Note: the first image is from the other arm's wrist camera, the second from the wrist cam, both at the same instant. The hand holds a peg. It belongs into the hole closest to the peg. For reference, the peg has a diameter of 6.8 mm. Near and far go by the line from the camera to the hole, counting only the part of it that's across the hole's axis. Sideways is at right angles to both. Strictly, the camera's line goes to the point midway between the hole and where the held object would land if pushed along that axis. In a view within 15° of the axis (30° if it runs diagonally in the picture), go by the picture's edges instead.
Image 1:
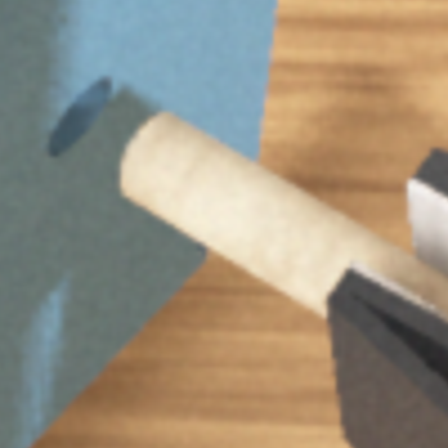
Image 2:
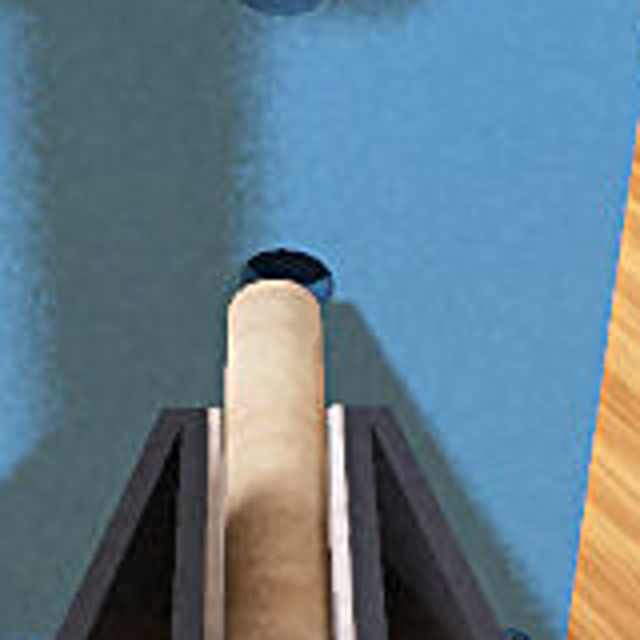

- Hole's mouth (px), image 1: [80, 116]
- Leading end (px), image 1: [142, 150]
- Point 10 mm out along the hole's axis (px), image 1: [173, 202]
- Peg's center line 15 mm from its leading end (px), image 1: [302, 246]
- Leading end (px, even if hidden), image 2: [274, 312]
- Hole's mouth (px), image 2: [286, 282]
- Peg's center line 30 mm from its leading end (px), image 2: [278, 603]
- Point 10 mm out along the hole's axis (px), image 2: [273, 381]
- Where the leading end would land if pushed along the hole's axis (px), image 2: [283, 246]
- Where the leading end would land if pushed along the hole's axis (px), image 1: [79, 93]
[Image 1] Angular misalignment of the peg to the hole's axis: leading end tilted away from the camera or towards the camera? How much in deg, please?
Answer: Away, 8 degrees
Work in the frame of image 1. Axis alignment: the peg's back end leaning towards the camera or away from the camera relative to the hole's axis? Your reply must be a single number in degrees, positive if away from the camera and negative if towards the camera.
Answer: -8
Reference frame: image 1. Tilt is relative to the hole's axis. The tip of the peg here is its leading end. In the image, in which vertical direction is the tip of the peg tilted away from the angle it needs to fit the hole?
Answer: Down
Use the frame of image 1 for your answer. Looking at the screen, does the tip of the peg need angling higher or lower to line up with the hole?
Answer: Higher
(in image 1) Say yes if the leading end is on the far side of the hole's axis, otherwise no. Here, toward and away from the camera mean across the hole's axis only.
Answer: No
